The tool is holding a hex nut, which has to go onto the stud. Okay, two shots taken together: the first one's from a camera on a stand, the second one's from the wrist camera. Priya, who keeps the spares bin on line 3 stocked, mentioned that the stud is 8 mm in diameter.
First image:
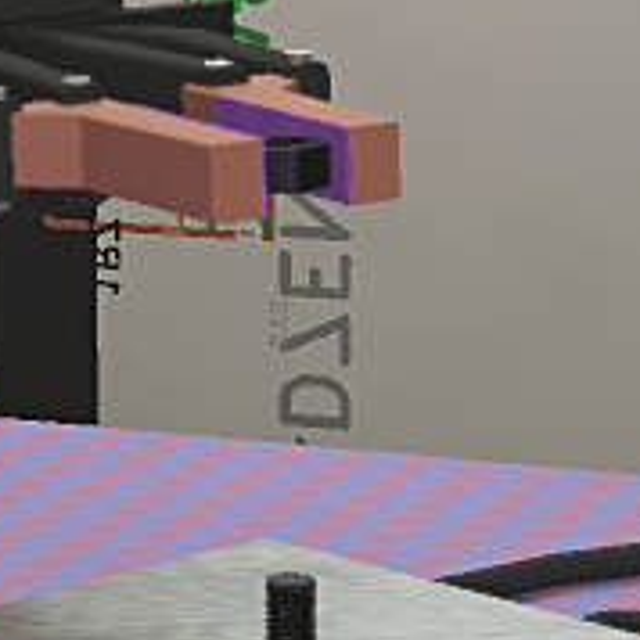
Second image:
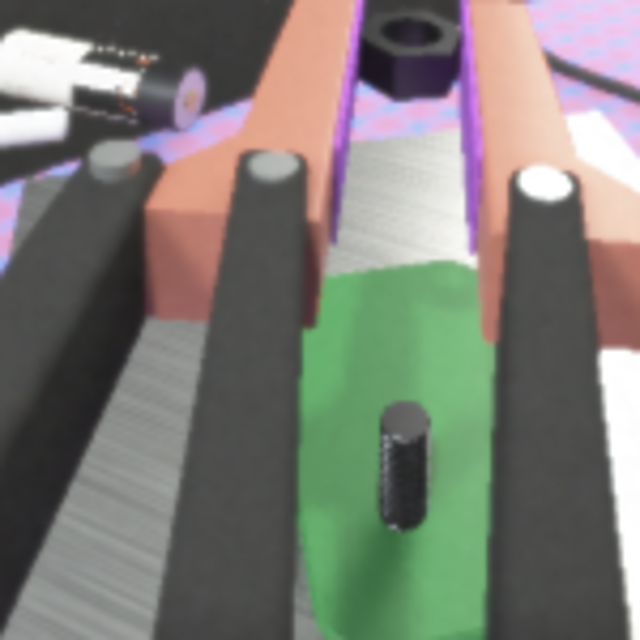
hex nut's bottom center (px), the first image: (283, 186)
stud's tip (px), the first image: (290, 578)
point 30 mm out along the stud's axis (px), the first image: (290, 382)
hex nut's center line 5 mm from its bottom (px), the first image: (282, 153)
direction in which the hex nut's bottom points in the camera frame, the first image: [0.05, 0.99, 0.14]
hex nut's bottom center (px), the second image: (408, 77)
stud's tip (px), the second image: (405, 419)
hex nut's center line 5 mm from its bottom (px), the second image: (410, 44)
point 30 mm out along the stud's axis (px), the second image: (409, 248)
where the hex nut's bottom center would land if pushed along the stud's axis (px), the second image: (400, 436)
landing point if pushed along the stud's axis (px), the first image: (284, 572)
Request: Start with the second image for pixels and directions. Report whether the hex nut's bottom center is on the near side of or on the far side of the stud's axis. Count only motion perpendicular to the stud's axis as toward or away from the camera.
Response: near side
